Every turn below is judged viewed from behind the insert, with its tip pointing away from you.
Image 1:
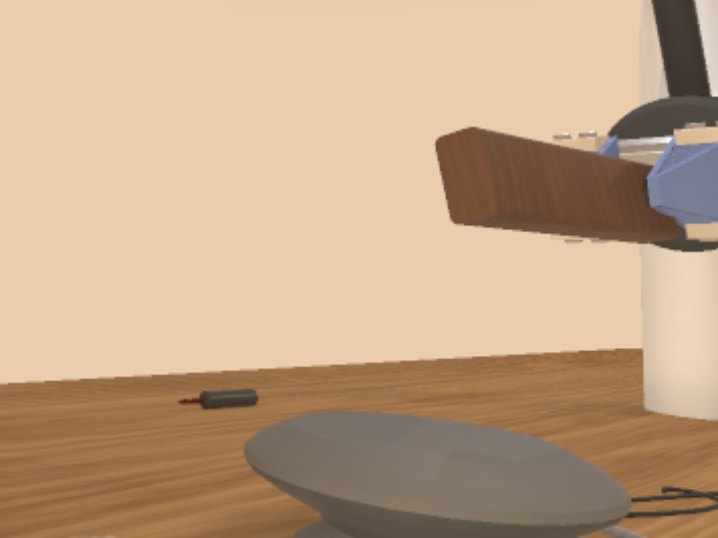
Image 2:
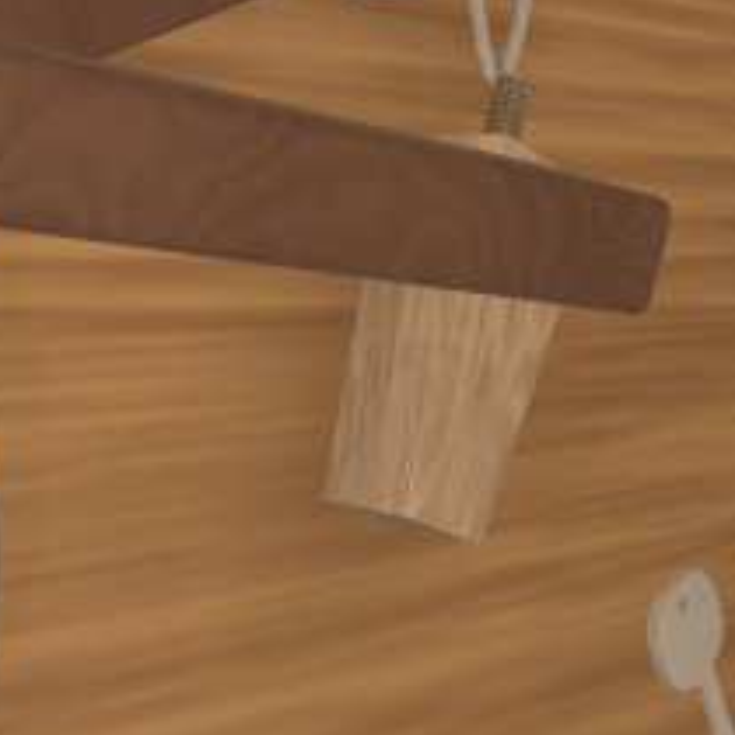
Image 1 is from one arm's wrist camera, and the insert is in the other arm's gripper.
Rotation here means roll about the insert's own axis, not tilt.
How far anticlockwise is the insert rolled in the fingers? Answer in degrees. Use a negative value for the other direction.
-10
